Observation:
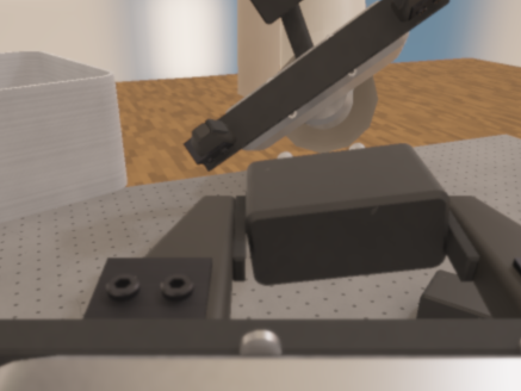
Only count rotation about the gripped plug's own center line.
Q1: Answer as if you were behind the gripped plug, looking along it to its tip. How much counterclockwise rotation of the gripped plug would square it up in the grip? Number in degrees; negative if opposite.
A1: -8
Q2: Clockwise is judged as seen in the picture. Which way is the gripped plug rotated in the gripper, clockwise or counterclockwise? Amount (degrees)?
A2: Counterclockwise, 8 degrees
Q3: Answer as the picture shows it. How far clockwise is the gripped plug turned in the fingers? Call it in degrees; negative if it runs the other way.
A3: -8
